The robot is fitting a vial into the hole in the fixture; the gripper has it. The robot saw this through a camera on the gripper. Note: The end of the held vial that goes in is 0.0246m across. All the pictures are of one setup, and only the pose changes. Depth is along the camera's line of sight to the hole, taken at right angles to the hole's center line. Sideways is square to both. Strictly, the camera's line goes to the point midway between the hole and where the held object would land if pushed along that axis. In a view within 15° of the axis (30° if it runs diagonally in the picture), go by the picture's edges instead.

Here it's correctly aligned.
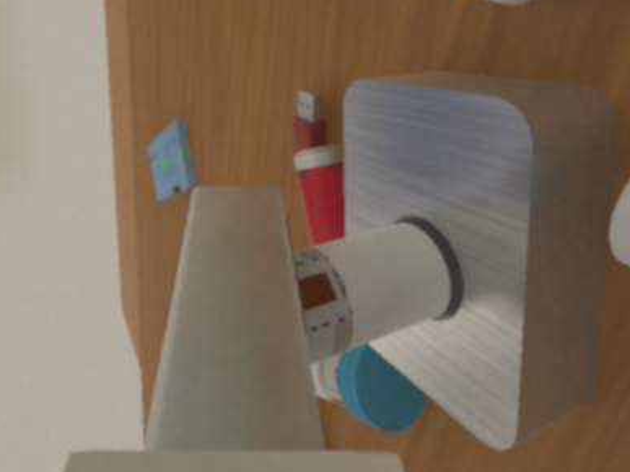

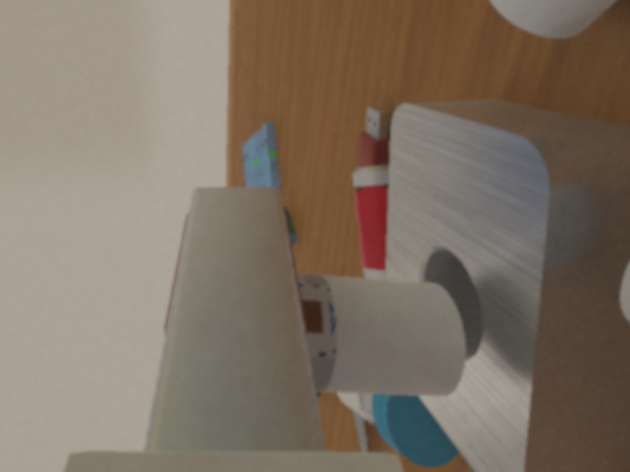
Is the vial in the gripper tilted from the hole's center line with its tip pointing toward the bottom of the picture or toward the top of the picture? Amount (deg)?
Down, 9 degrees
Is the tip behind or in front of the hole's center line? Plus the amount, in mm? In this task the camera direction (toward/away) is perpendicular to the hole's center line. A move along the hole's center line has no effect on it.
In front, 6.2 mm
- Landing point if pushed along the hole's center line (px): (470, 332)

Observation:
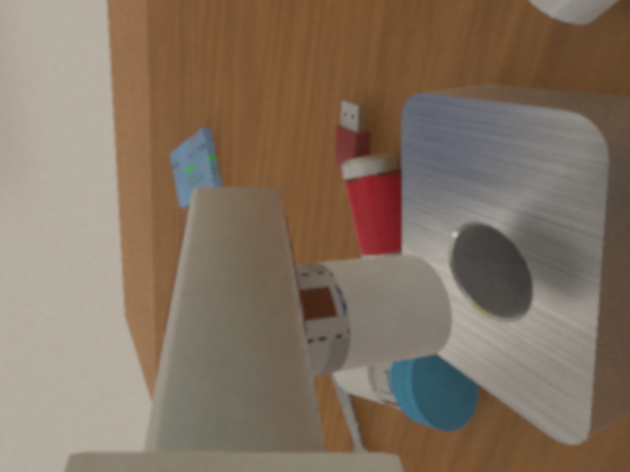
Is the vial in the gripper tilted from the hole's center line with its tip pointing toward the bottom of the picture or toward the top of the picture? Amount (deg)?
Down, 9 degrees
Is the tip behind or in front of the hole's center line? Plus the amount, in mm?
Behind, 1.8 mm
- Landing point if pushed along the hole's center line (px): (485, 279)

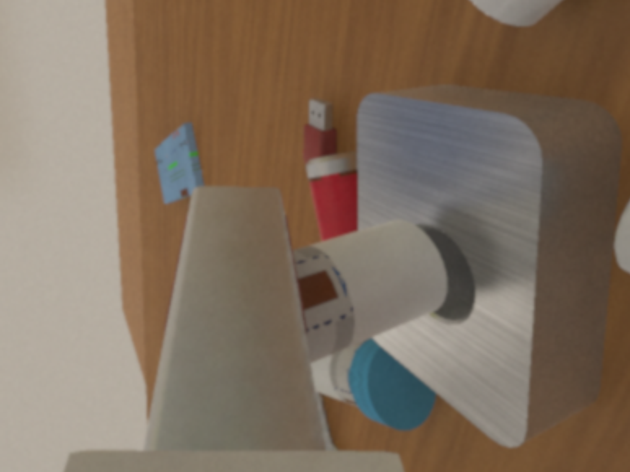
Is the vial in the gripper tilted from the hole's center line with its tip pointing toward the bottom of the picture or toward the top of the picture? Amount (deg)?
Up, 1 degree
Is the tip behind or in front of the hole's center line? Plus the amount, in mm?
In front, 4.0 mm
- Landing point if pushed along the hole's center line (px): (437, 256)

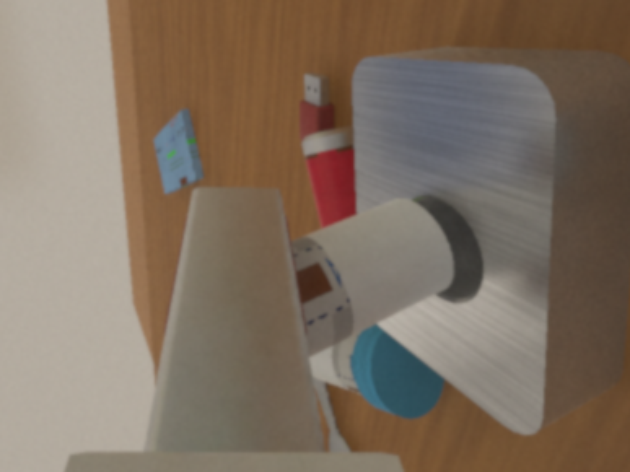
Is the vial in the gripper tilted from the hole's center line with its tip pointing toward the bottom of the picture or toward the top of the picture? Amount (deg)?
Up, 5 degrees
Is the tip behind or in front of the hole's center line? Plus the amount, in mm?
Behind, 1.4 mm
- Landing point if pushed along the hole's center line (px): (430, 239)

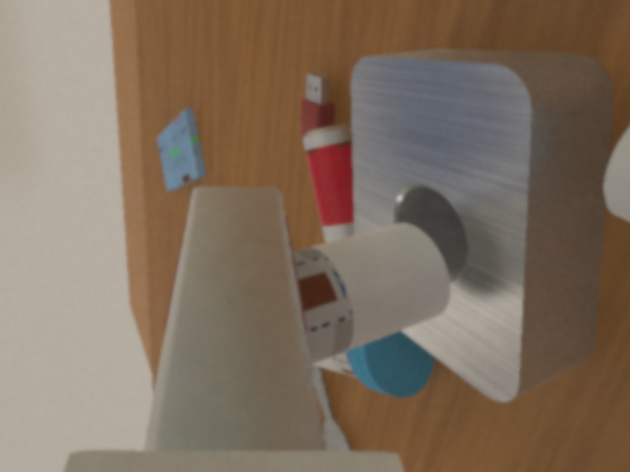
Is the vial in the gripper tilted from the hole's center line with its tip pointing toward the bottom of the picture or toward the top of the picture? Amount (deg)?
0 degrees
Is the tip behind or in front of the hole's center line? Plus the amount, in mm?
In front, 0.9 mm
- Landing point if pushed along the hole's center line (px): (441, 260)

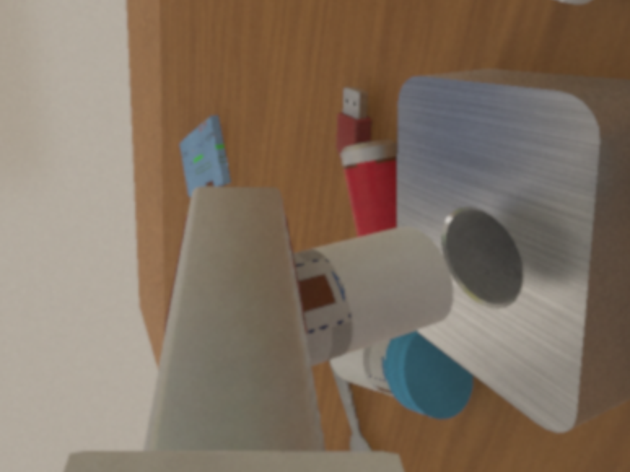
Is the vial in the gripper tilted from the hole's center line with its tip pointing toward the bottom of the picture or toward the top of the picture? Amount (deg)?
0 degrees
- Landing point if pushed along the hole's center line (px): (478, 256)
